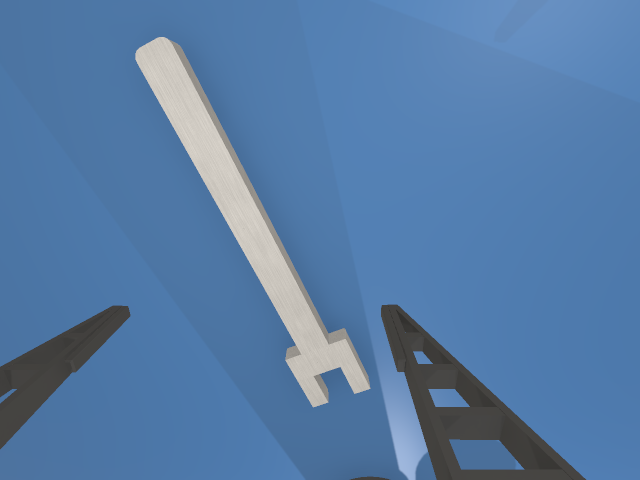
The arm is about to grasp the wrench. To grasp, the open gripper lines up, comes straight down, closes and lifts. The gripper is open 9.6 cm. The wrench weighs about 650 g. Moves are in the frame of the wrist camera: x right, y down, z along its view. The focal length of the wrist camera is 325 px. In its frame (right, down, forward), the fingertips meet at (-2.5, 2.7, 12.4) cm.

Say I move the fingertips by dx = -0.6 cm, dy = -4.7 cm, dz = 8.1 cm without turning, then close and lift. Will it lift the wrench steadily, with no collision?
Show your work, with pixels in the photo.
Open fingertips: (195, 208) and (346, 207)
Their height above the table: 0.6 cm
Way in: clear.
The fingers overlap it by 0.6 cm from their tips.
Width at the pads: 2.3 cm
Once gripped, the pads press on it about 15° from head-on.
Weight: about 650 g
Center of mass: (273, 267), 4.5 cm horizontally from the middle of where it's gripped
That's more twist than the pads can resist.
Answer: No.

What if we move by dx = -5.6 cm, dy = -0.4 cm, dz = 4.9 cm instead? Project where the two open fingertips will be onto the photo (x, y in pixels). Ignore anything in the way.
(79, 283) and (258, 282)

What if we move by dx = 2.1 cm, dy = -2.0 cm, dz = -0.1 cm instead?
(183, 258) and (436, 256)
